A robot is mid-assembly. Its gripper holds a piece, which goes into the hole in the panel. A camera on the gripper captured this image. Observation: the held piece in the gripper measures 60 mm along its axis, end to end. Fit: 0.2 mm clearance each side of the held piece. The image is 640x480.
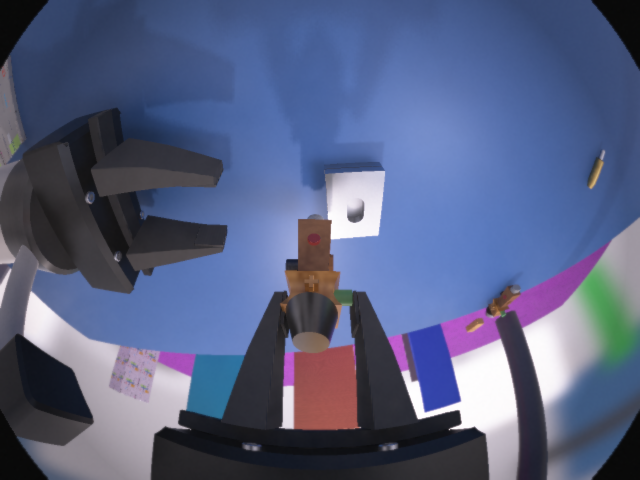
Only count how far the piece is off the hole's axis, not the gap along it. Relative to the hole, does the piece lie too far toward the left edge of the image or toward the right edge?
It lies too far toward the left edge.
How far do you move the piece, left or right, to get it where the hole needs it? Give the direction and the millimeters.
21.6 mm right
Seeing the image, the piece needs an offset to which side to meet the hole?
The right
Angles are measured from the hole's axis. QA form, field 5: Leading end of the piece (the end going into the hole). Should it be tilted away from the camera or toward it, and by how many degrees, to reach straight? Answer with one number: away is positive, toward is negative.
4°
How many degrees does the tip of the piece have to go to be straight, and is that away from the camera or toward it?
4°, away from the camera
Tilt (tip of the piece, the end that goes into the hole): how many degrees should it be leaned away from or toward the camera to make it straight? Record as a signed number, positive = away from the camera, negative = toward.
4°
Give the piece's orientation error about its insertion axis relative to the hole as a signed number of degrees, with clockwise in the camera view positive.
4°
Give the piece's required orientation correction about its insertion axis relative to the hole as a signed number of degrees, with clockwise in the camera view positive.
-4°
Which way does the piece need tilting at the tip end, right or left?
Left
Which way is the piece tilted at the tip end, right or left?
Right
